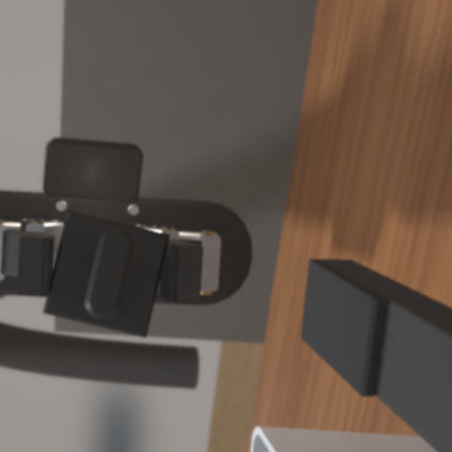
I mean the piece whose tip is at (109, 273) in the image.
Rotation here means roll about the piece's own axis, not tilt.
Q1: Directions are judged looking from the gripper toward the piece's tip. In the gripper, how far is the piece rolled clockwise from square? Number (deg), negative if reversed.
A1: -10.4

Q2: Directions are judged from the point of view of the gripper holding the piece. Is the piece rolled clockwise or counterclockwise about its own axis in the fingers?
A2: Counterclockwise

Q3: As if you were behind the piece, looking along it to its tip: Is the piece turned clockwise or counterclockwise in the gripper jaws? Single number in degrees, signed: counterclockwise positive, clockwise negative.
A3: 10.4
